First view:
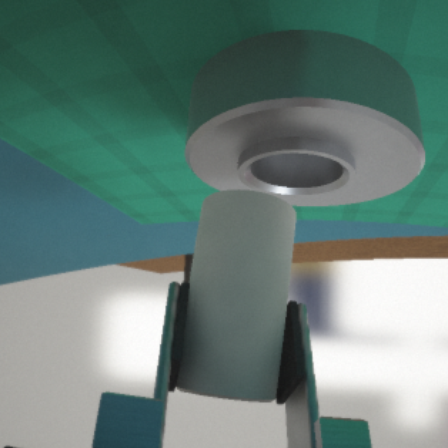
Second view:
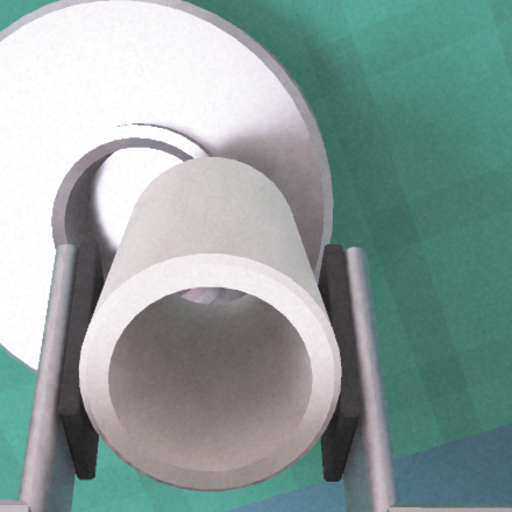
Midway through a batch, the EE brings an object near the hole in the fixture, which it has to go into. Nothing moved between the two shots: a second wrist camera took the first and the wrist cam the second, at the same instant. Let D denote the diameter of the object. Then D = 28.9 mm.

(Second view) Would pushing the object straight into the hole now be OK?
No. Tilt the object's rear end 6° left and 4° up in the image, pivoting on its tip. Move the object 15.1 mm left and 0.7 mm down in the image. Then push it straight in.
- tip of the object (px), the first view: (249, 211)
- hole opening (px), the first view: (296, 176)
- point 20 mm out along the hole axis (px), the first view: (296, 235)
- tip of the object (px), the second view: (211, 242)
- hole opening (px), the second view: (139, 230)
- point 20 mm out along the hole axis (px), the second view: (116, 252)
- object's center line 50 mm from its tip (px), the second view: (210, 362)
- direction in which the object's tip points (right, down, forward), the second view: [-0.01, -0.40, 0.92]
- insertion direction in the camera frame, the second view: [0.10, -0.32, 0.94]
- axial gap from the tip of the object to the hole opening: 13.7 mm
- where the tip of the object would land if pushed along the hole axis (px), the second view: (219, 227)
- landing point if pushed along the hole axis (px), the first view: (250, 171)
